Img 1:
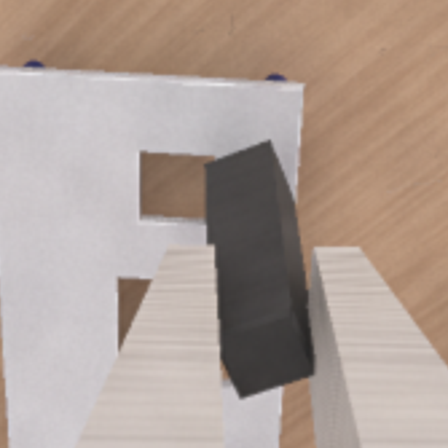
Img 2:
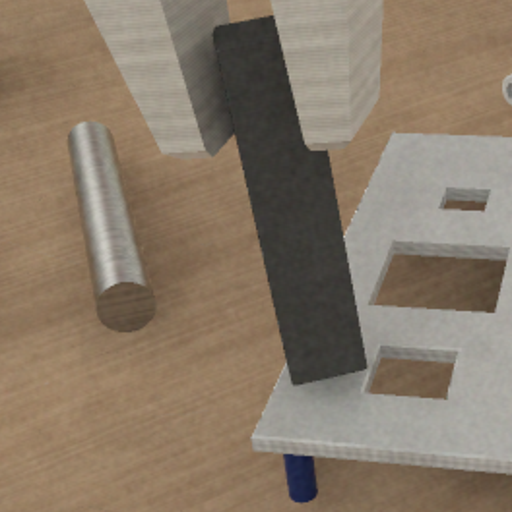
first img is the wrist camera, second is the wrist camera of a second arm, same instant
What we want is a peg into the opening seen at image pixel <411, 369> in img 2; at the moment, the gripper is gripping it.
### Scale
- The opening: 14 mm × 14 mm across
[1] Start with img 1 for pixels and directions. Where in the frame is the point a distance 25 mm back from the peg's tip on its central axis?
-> [255, 249]

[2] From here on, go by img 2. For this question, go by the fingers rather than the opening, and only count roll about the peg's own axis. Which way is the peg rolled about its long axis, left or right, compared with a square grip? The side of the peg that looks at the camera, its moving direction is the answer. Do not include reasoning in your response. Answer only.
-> Right

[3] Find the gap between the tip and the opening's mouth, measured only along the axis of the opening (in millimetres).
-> 3.9

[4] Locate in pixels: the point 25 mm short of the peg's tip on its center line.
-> [297, 225]

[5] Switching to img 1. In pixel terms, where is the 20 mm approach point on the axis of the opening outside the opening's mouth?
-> [163, 235]

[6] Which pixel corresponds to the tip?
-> [249, 179]

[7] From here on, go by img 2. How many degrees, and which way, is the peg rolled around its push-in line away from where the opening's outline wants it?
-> 23° counterclockwise.

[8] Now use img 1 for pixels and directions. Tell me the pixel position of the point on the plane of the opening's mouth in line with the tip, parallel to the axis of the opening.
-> [250, 170]

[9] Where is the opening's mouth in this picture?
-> [176, 190]

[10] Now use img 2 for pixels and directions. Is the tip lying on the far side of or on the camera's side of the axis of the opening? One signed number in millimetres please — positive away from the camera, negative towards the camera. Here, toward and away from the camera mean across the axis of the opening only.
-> -1.0

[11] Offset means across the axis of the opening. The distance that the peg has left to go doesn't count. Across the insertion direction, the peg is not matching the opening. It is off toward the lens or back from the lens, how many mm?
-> Toward the lens, 1.0 mm.

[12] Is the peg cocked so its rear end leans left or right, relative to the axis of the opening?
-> Left

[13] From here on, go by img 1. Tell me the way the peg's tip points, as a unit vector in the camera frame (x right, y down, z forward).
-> [-0.01, -0.58, 0.82]

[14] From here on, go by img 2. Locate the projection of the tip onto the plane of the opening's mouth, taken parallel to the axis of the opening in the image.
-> [327, 380]

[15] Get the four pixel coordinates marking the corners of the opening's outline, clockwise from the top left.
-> [380, 343], [458, 349], [445, 397], [362, 391]

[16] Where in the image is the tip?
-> [325, 361]

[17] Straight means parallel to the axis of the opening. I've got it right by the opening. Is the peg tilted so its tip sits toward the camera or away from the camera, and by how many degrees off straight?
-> Tip toward the camera, 6°

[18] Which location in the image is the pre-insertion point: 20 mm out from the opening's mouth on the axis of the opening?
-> [406, 269]
